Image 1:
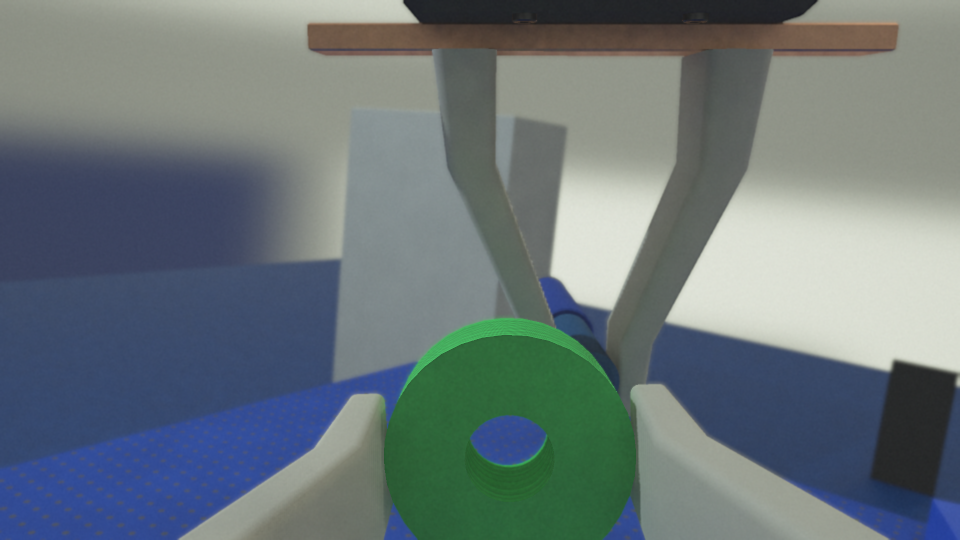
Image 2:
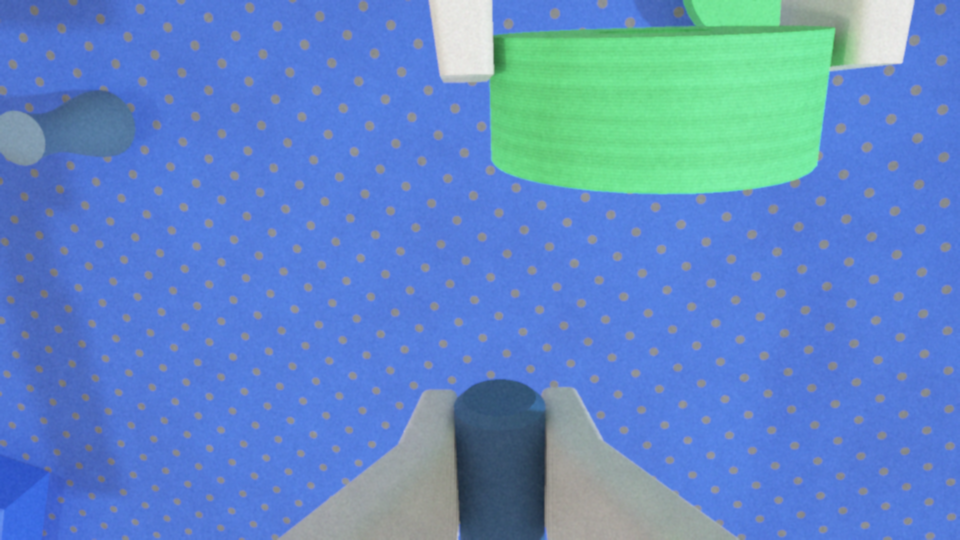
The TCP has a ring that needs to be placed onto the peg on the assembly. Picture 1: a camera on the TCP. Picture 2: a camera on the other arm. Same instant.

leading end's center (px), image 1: (507, 427)
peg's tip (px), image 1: (590, 382)
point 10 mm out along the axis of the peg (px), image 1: (596, 394)
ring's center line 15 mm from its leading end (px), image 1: (509, 457)
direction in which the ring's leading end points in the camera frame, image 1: [0.02, -0.11, 0.99]
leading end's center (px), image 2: (646, 157)
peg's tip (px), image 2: (499, 396)
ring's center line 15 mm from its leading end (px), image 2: (652, 37)
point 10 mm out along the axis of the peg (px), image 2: (497, 336)
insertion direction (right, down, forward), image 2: [0.03, 0.94, 0.34]
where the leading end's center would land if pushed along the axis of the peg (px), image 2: (634, 398)
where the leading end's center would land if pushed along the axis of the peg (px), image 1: (504, 376)

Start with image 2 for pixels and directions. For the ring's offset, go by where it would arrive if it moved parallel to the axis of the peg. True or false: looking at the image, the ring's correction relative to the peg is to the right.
False

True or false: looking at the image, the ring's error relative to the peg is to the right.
True

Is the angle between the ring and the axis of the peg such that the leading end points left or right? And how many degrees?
0.0°
